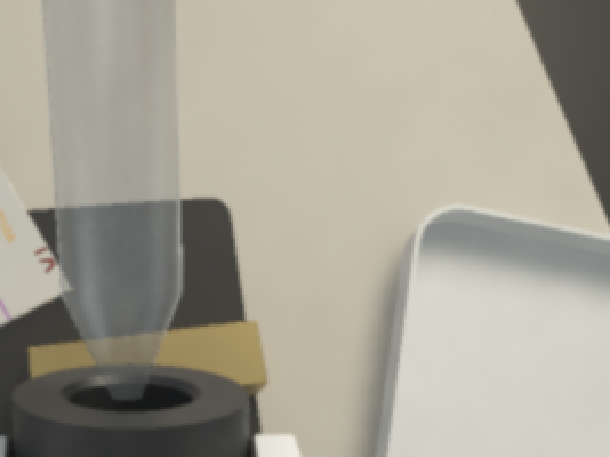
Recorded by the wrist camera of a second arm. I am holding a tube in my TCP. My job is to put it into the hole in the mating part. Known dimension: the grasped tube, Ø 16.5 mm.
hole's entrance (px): [131, 391]
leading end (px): [126, 396]
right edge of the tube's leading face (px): [140, 395]
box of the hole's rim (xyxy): [68, 375, 193, 409]
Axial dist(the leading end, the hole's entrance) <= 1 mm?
yes
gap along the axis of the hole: 0 mm
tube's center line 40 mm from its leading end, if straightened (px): [125, 92]
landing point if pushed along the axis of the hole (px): [126, 398]
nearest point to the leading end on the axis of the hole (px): [131, 389]
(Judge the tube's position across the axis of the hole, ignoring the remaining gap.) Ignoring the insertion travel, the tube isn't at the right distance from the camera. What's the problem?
It's too close to the camera.
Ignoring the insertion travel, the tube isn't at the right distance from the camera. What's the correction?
Move it farther from the camera.
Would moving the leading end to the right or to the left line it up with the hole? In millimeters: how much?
right, 1 mm
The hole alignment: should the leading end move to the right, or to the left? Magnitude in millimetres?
right, 1 mm
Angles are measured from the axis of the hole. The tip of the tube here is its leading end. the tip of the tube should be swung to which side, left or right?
left
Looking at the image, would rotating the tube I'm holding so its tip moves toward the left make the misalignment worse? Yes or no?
No
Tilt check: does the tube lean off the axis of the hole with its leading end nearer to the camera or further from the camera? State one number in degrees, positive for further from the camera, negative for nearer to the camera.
-1
